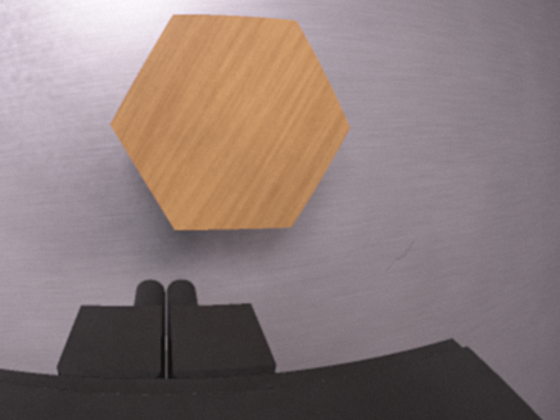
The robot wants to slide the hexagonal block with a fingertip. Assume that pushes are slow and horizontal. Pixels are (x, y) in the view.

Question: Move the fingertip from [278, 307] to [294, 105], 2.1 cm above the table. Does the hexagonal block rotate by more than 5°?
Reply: Yes
